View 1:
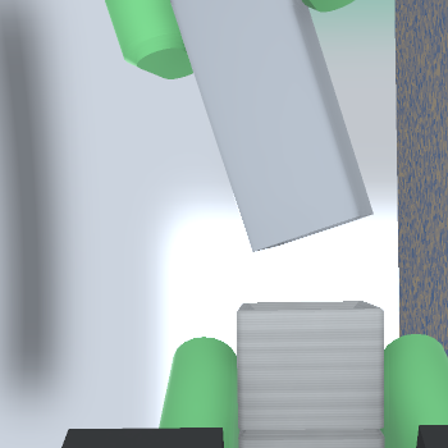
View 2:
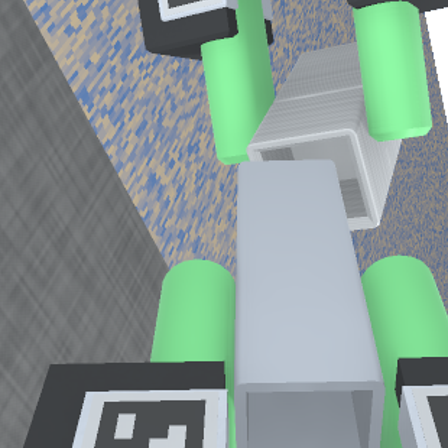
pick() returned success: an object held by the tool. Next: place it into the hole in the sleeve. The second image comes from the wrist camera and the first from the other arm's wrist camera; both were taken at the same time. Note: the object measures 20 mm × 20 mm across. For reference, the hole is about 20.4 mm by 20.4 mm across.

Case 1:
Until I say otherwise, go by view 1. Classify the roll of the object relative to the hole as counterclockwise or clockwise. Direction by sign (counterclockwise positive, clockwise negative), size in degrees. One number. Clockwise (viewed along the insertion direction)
-16
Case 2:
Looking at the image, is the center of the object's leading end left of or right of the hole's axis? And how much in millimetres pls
2 mm right
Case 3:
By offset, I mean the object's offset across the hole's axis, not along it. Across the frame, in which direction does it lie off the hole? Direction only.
right
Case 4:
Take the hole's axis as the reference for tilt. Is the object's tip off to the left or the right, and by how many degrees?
The right, 17°
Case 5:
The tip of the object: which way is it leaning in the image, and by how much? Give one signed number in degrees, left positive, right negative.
-17°
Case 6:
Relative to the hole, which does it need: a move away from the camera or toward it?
away
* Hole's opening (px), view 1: (306, 305)
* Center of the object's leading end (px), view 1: (315, 232)
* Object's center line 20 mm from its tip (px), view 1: (281, 127)
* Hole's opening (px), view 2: (312, 187)
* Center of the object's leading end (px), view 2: (286, 203)
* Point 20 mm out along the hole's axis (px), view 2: (292, 237)
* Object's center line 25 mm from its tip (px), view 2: (292, 268)
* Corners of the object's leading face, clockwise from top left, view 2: (237, 161), (335, 159), (331, 242), (240, 244)
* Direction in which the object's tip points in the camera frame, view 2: [0.00, -0.53, 0.85]
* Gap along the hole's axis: 14 mm
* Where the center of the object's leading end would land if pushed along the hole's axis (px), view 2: (300, 170)
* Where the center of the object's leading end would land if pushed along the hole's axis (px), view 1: (316, 306)
